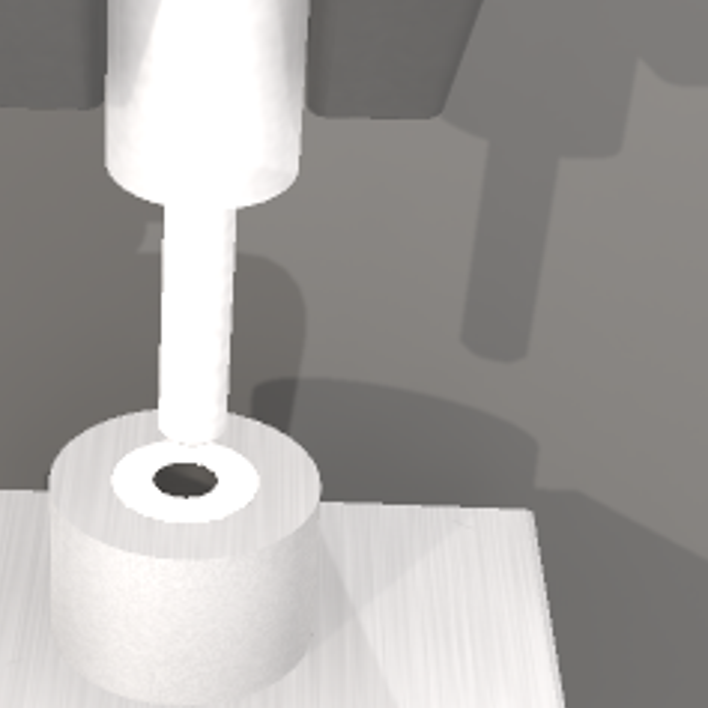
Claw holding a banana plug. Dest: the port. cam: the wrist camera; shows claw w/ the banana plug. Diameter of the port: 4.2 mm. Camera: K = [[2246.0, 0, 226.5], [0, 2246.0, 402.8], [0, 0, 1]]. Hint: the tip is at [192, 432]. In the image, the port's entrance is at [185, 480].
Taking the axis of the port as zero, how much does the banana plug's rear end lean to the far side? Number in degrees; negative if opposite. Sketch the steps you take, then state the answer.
If it were straight, the banana plug would be seen about 57° from end-on
It's seen about 55° from end-on
Its rear end leans 57 - 55 = 2° to the near side, so its tip points to the far side
=> -2
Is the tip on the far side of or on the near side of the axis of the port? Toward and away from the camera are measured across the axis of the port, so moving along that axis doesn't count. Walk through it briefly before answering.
Tip at [192, 432], port at [185, 480]
Gap along the axis ≈ 9.2 mm
Pushed straight in, it lands at [188, 558]
Its miss has a component of 78.0 px to the near side
Scale that way ≈ 9.12 px/mm
Offset = 78.0 / 9.12 = 8.6 mm
=> near side
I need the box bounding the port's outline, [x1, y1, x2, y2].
[152, 462, 217, 498]
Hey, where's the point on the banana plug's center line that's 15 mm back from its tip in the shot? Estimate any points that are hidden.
[200, 210]
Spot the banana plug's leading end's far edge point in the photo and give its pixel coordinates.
[192, 418]
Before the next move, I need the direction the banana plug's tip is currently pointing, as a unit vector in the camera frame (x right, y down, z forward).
[-0.04, 0.82, 0.56]
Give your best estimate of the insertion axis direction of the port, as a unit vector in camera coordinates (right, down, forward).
[-0.03, 0.85, 0.53]
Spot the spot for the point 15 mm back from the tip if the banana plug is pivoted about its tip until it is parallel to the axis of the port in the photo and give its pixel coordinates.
[198, 205]
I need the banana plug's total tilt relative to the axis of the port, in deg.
2
